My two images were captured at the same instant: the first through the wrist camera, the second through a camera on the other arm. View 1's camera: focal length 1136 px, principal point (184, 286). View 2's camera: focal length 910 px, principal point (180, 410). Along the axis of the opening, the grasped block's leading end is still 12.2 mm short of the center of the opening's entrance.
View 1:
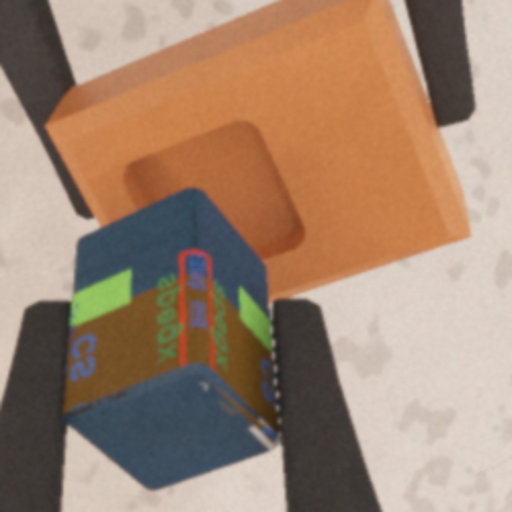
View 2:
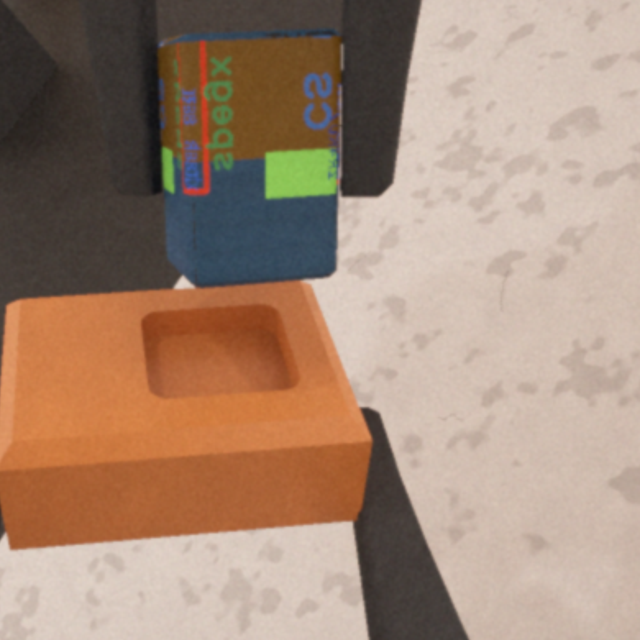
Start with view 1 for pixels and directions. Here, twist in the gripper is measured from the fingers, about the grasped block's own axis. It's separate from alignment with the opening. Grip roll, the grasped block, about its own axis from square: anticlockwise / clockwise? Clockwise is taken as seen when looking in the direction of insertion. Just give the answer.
anticlockwise
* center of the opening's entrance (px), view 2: (217, 348)
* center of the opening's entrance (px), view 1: (214, 205)
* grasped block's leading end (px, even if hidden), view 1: (172, 252)
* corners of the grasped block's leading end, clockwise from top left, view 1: (79, 238), (194, 184), (263, 266), (152, 313)
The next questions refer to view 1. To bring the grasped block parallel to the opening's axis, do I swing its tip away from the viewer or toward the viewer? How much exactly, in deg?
16° away
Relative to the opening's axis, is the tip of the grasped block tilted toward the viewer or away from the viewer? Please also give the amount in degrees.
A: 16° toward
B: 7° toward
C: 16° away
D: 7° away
A
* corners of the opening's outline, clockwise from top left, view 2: (139, 312), (276, 302), (304, 388), (149, 400)
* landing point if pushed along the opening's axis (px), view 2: (244, 351)
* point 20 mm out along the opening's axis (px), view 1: (194, 283)
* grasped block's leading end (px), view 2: (248, 269)
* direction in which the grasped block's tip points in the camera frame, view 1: [-0.01, -0.74, 0.67]
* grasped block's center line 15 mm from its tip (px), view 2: (246, 139)
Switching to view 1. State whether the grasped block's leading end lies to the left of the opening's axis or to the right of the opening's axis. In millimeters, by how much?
3.3 mm left
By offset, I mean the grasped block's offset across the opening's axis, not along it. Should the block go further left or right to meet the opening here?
right
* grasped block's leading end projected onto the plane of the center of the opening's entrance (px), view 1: (186, 207)
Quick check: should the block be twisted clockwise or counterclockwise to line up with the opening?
clockwise
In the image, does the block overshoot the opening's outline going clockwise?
No.
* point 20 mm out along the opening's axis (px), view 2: (219, 208)
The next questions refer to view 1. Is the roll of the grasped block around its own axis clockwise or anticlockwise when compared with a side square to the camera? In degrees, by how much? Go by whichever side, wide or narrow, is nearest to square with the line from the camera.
32° anticlockwise
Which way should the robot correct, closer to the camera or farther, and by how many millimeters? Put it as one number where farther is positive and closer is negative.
-1.3 mm
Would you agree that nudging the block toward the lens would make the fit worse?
No
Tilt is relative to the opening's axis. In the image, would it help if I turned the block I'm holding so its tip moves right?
Yes
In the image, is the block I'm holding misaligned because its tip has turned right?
No
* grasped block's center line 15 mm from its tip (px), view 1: (173, 351)
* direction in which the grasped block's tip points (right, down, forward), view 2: [0.04, 0.94, 0.35]
